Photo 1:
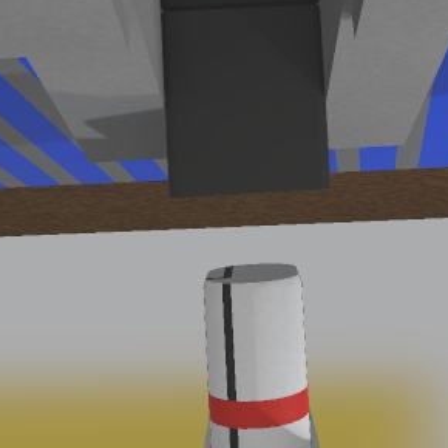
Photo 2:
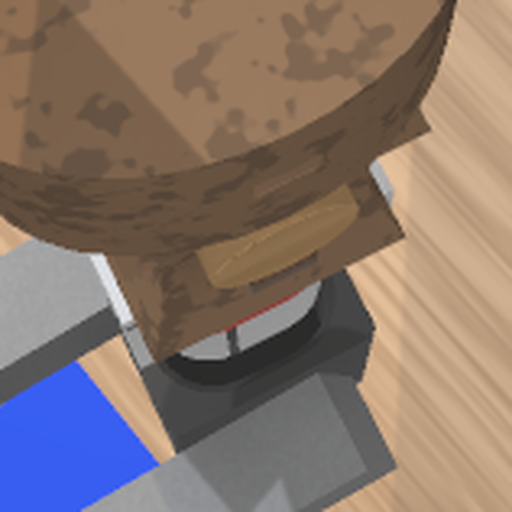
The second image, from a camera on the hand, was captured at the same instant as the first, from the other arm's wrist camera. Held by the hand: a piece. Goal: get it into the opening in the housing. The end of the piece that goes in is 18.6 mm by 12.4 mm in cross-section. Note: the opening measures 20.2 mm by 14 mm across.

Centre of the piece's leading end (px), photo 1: (252, 272)
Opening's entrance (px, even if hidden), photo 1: (250, 188)
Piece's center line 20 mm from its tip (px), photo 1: (260, 431)
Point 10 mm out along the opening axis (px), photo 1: (254, 265)
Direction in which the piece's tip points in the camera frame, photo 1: [-0.06, -0.99, 0.09]
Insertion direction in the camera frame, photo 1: [-0.06, -0.99, 0.09]
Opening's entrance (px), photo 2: (240, 308)
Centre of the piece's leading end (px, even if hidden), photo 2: (236, 290)
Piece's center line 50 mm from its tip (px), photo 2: (219, 148)
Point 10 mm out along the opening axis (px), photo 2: (238, 287)
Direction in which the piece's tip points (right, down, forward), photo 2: [-0.03, 0.40, 0.91]
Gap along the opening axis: 10.8 mm
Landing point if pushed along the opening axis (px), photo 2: (238, 312)
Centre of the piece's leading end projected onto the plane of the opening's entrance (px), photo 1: (247, 189)
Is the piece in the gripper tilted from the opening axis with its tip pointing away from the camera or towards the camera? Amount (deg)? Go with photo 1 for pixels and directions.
0 degrees
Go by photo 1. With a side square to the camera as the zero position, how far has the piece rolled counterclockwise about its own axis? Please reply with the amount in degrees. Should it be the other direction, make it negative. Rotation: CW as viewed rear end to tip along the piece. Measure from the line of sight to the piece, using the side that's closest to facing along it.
0
